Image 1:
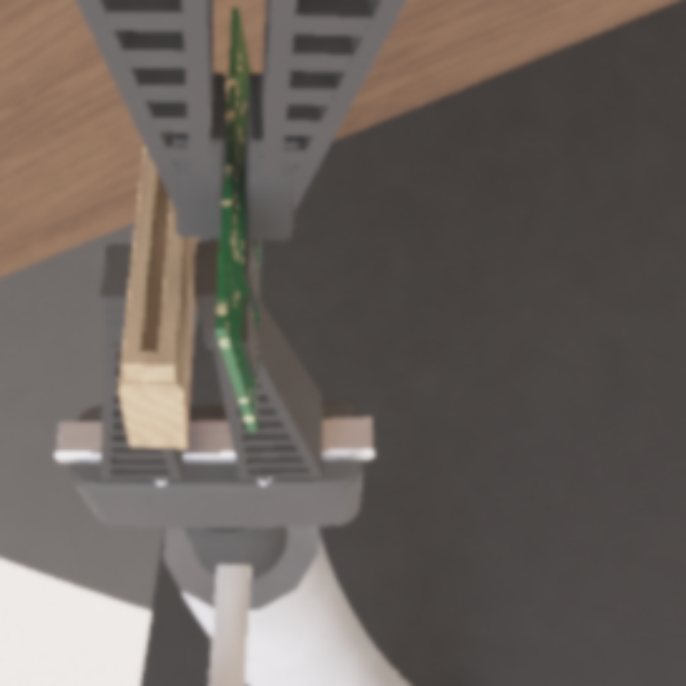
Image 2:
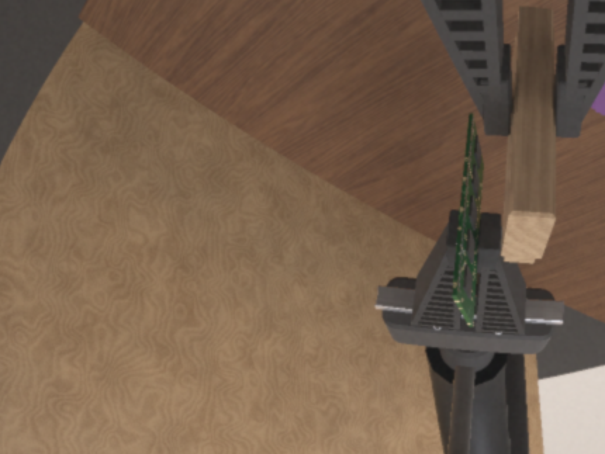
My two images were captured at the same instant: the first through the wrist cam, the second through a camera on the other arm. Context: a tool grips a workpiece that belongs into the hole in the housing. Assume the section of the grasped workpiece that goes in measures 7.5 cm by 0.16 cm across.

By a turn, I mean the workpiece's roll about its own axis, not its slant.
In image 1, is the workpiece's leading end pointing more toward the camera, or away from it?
Away
